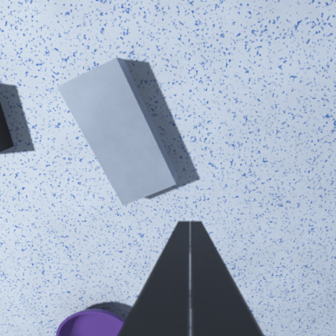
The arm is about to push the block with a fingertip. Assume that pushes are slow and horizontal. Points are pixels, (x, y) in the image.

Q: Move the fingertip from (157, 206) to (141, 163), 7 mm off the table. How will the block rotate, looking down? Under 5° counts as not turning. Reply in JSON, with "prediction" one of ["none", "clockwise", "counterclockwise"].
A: {"prediction": "none"}
